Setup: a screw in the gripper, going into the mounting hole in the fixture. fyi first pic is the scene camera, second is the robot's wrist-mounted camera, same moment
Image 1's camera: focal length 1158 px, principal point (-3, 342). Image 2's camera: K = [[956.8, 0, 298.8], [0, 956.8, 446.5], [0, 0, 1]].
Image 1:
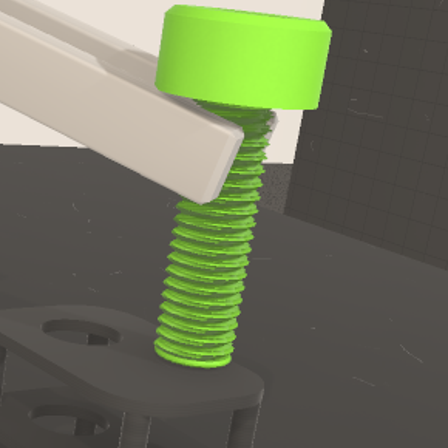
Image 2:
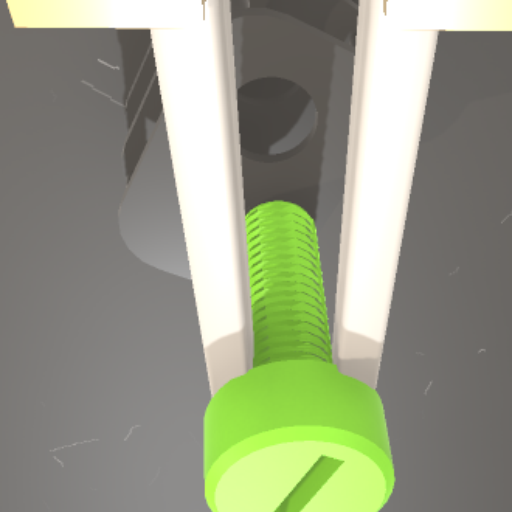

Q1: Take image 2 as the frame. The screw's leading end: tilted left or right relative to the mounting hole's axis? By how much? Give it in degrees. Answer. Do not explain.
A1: 1° right
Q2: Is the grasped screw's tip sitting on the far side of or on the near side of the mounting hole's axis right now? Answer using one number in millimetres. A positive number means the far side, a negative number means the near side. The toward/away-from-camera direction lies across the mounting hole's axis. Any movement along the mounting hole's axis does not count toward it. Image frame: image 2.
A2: 24
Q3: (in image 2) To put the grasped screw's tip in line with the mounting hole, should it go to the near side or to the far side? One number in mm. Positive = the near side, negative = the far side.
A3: 24
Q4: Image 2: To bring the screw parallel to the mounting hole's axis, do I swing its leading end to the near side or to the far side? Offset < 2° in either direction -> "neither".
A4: neither
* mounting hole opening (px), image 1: (81, 332)
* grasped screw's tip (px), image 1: (192, 355)
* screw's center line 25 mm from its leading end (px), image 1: (212, 234)
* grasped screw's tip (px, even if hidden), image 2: (276, 231)
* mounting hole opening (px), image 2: (270, 121)
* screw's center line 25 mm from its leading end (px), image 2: (284, 315)
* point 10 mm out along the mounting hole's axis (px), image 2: (273, 152)
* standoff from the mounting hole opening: 1 mm
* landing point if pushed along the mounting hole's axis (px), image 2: (276, 228)
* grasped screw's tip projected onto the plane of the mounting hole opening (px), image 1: (191, 360)
